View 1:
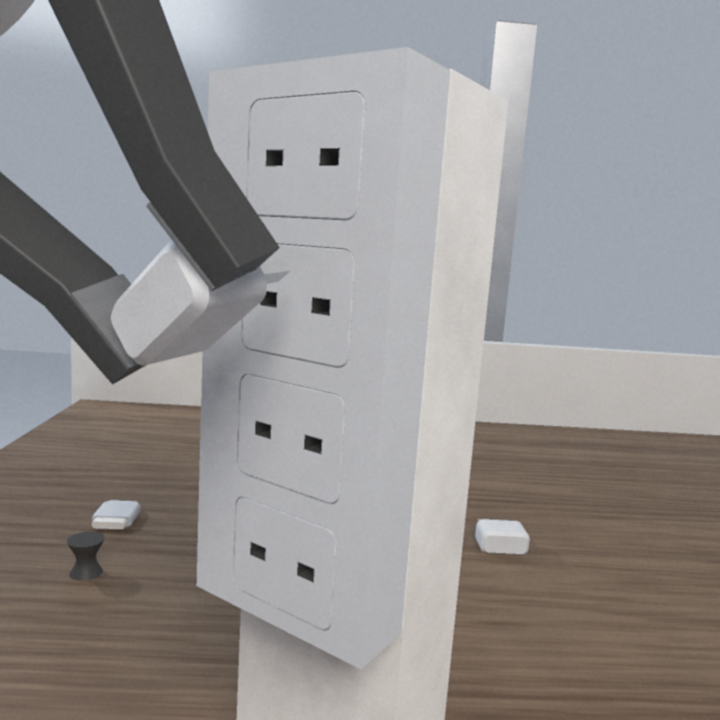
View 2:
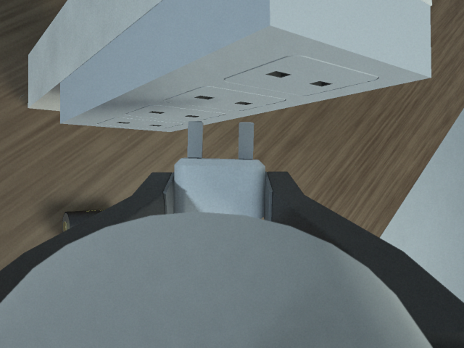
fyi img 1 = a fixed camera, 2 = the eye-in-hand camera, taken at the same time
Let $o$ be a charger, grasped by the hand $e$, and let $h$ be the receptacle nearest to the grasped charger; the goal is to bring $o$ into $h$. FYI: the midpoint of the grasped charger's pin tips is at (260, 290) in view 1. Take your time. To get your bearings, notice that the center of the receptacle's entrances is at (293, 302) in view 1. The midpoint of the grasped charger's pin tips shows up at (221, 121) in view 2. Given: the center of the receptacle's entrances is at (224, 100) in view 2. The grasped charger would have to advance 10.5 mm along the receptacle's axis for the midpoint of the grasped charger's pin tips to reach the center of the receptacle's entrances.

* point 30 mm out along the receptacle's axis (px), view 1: (225, 306)
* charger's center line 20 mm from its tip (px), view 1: (214, 297)
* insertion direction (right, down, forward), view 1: [0.57, -0.11, 0.82]
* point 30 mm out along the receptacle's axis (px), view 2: (225, 167)
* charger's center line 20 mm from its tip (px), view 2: (220, 167)
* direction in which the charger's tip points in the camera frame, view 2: [0.02, -1.00, -0.06]
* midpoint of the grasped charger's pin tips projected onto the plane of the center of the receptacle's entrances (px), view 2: (220, 97)
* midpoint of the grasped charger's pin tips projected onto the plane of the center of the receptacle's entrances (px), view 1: (283, 289)

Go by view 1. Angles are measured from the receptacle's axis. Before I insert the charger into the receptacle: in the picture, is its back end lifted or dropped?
Dropped

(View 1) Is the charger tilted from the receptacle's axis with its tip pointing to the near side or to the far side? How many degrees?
far side, 0.7°

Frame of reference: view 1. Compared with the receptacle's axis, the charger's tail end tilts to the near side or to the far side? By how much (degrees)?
near side, 0.7°

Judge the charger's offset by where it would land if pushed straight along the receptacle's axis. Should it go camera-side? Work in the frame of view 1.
Yes.

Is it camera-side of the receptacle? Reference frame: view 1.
No.

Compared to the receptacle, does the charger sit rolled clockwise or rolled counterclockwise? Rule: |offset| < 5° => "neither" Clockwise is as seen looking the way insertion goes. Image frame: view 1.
counterclockwise

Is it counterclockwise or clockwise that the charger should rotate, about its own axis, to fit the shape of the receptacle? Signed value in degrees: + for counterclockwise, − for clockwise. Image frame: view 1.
-37.6

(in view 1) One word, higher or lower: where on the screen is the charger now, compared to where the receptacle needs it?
higher

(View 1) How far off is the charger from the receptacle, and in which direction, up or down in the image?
4.4 mm up
